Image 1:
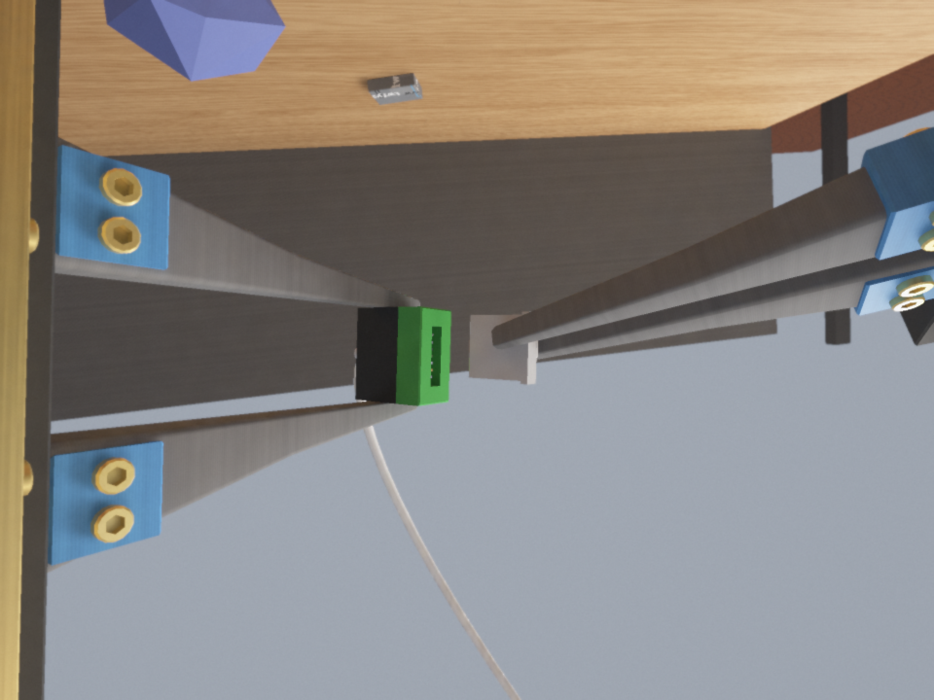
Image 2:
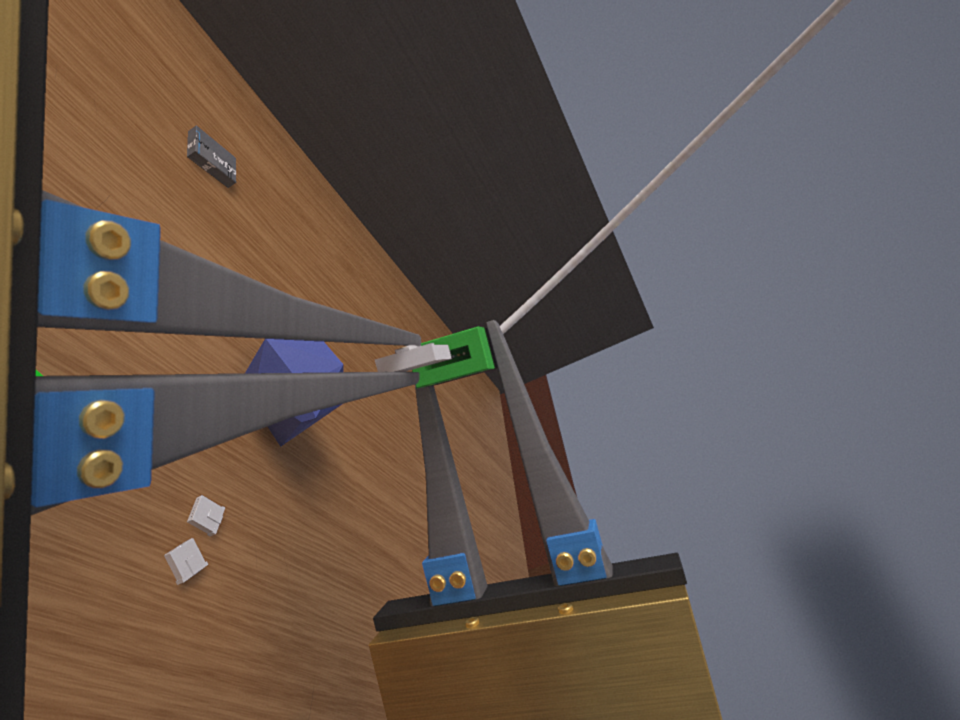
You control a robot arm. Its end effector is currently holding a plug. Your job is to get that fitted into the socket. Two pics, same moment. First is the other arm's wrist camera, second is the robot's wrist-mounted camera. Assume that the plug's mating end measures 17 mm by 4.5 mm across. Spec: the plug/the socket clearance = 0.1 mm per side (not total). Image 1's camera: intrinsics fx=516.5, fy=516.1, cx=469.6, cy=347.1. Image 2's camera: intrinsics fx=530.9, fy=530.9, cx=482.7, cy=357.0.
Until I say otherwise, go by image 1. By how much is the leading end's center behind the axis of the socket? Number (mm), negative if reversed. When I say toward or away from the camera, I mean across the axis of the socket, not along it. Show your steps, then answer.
Image 1: leading end at (473, 346), socket at (436, 356)
Image 2: leading end at (425, 358), socket at (446, 358)
Let g be the gap along the axis, d the offset away from image 1's camera, and s the offset downward in image 1
s ≈ -3.1 mm
In image 1 it looks 10.1 mm out along the axis: 0.82 g + 0.58 d + 0.01 s = 10.1
In image 2 it looks 0.1 mm across the axis (down is positive): -0.97 d - 0.22 s = 0.1
Solving: g = 11.9 mm, d = 0.6 mm
Final answer: 0.6
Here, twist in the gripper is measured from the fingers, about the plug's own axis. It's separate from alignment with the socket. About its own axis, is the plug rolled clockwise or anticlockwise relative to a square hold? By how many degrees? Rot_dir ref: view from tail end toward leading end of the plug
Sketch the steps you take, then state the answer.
Across its leading end, its midline runs from (472, 377) to (474, 315)
Square in the fingers, that would run from (467, 376) to (478, 317)
So it's rolled about 18° anticlockwise
Final answer: Anticlockwise, 18°
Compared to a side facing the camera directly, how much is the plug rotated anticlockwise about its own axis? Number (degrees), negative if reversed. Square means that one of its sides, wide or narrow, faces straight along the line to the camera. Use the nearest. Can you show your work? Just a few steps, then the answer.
Across its leading end, its midline runs from (472, 377) to (474, 315)
Square to the camera, that would run from (472, 377) to (474, 315)
So it's rolled about 0°
Final answer: 0
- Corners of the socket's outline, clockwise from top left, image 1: (432, 325), (441, 326), (440, 385), (430, 386)
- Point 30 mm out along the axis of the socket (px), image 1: (531, 360)
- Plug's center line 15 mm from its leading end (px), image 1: (522, 347)
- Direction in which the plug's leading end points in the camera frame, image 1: [-0.85, -0.02, 0.53]
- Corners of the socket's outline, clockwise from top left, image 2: (422, 357), (468, 344), (471, 358), (425, 370)
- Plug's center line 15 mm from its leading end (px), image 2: (408, 359)
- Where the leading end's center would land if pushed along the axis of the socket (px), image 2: (437, 358)
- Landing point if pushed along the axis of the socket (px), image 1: (437, 345)
